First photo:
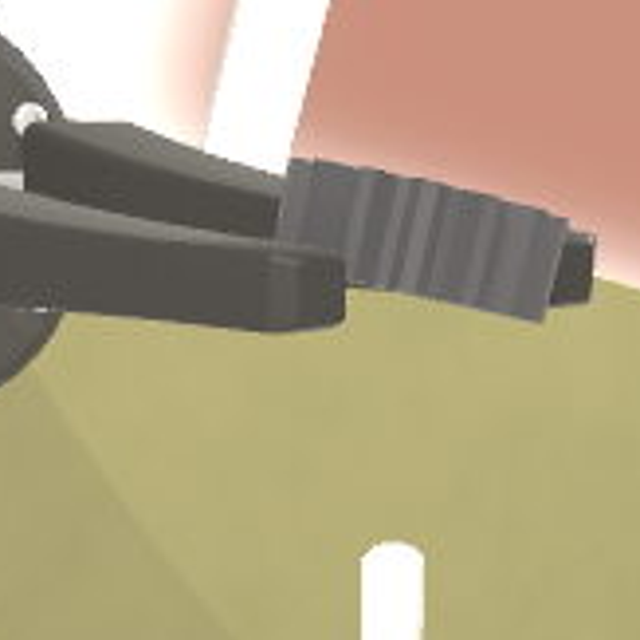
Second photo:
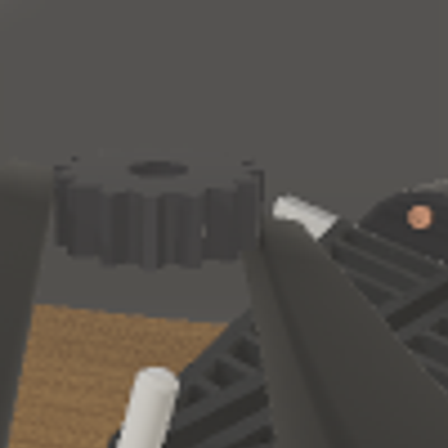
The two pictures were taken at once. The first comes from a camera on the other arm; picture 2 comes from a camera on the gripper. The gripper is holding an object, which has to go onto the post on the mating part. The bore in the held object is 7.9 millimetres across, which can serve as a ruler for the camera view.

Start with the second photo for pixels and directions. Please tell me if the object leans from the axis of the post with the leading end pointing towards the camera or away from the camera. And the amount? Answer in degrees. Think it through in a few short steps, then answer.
Leading end at (157, 237)
10 mm back along its center line: (158, 161)
If it were straight, that would be at (175, 165)
The difference has a component of 1.3 px away from the camera
At about 2.49 px/mm, that's 1.3 / 2.49 = 0.5 mm
Its back end leans asin(0.5 / 10) = 3° that way, so its leading end points towards the camera
So: 3° towards

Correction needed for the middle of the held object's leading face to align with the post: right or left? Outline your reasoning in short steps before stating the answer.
Leading end at (157, 237), post at (159, 373)
Gap along the axis ≈ 21.9 mm
Pushed straight on, it lands at (119, 384)
Its miss has a component of 36.5 px left
Scale that way ≈ 7.58 px/mm
Offset = 36.5 / 7.58 = 4.8 mm
So: right

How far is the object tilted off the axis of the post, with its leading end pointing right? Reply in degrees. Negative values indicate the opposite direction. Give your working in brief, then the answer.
Leading end at (157, 237)
10 mm back along its center line: (158, 161)
If it were straight, that would be at (175, 165)
The difference has a component of 18.1 px left
At about 8.1 px/mm, that's 18.1 / 8.1 = 2.2 mm
Its back end leans asin(2.2 / 10) = 13° that way, so its leading end points right
So: 13

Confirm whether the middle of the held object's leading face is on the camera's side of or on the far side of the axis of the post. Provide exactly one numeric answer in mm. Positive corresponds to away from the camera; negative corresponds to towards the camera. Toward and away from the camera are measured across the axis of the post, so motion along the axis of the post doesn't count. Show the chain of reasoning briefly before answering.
The second photo: leading end at (157, 237), post at (159, 373)
The first photo: leading end at (405, 293), post at (393, 547)
Let g be the gap along the axis, d the offset away from the second photo's camera, and s the offset to the right in the second photo
s ≈ -4.8 mm
In the second photo it looks 16.7 mm out along the axis: 0.89 g + 0.46 d + 0.01 s = 16.7
In the first photo it looks 23.1 mm out along the axis: 0.97 g - 0.19 d - 0.13 s = 23.1
Solving: g = 22.0 mm, d = -6.1 mm
So: -6.1
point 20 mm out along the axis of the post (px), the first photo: (397, 323)
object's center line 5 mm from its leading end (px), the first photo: (418, 236)
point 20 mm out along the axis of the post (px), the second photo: (195, 243)
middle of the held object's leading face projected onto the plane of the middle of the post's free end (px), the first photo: (400, 529)

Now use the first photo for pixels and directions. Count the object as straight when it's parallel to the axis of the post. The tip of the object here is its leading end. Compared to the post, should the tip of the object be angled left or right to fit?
Right.

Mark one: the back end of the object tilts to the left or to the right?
right
